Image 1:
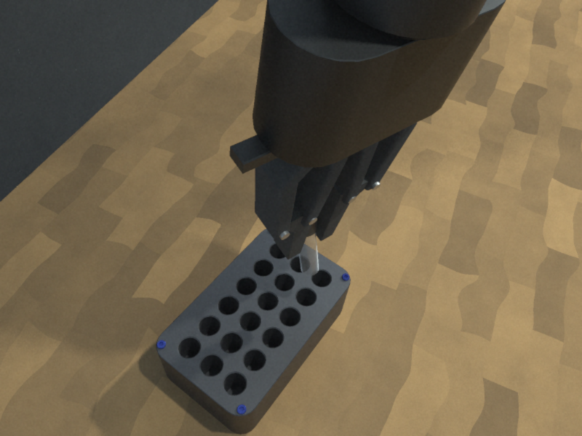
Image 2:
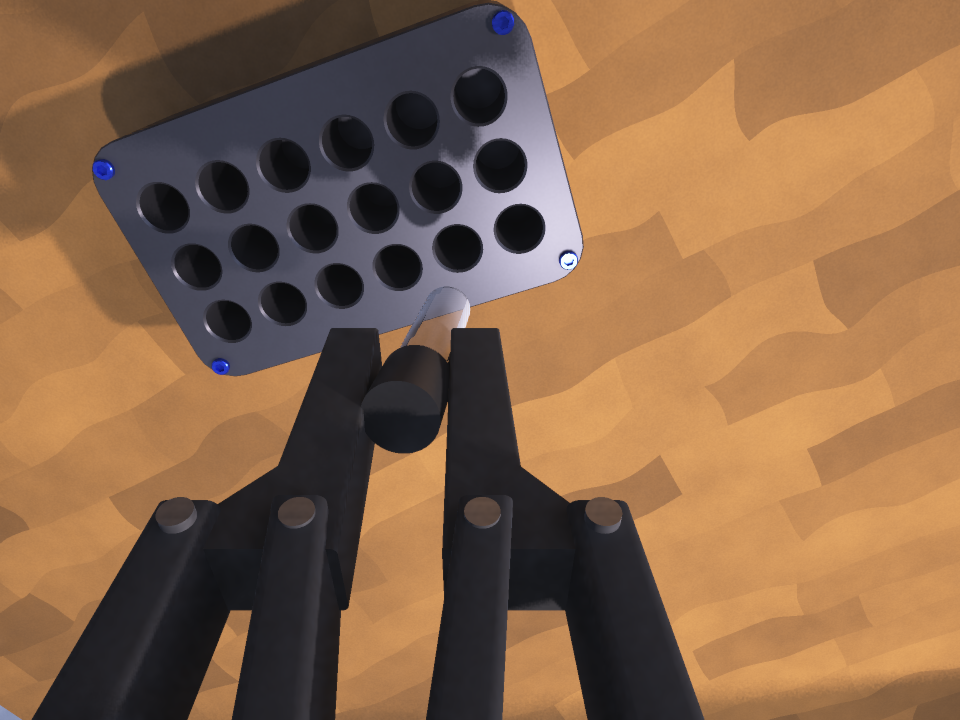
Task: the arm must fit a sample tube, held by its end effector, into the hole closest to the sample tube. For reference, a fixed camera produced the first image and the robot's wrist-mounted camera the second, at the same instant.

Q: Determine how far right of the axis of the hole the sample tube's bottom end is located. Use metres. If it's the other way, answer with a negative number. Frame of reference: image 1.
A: -0.0005

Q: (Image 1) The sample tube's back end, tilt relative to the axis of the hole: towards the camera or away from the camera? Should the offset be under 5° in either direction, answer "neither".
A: neither

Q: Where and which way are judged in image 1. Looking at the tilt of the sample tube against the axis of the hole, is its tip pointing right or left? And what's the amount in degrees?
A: 9° right

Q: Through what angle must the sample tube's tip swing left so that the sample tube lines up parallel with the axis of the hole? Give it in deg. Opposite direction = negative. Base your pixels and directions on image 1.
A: 9

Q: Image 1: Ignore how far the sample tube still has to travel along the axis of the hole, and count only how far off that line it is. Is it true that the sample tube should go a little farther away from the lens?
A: Yes
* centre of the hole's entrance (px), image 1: (306, 296)
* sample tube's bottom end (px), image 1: (309, 269)
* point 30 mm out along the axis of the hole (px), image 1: (310, 272)
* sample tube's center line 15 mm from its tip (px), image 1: (308, 254)
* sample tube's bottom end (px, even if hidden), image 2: (447, 307)
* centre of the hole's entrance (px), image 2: (457, 248)
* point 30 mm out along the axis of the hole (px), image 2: (455, 292)
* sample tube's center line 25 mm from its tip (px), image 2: (430, 347)
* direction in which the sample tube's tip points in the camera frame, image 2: [0.10, -0.39, 0.92]
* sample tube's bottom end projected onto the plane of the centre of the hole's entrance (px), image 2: (452, 251)
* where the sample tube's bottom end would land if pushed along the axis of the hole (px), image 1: (304, 298)

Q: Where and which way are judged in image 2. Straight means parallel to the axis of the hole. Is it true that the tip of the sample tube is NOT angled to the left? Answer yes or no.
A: yes

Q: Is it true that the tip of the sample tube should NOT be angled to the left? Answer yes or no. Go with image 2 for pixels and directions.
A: no
